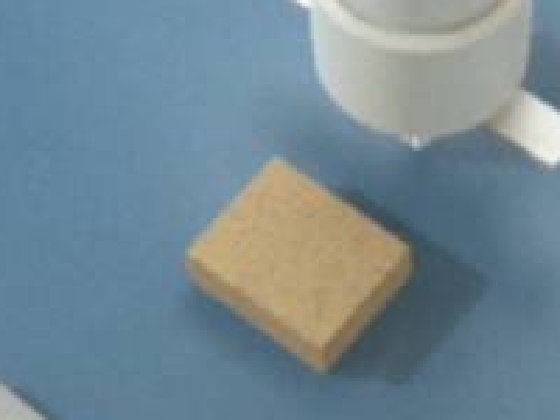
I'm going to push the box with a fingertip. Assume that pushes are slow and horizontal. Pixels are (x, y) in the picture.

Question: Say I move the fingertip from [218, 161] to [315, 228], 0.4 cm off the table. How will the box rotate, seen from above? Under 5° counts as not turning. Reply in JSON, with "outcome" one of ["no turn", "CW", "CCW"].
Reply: {"outcome": "CW"}
